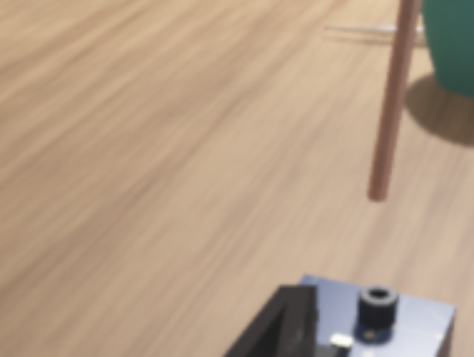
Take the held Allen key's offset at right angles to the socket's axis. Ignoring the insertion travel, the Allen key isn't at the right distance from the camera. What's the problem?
It's too close to the camera.
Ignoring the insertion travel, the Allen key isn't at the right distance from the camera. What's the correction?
Move it farther from the camera.
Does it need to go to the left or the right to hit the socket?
right
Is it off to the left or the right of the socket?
left
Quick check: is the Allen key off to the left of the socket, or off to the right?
It's off to the left.
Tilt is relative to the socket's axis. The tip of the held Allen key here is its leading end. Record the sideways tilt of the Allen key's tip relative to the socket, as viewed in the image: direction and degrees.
Left, 4.2°
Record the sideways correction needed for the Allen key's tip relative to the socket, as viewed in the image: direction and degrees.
Right, 4.2°
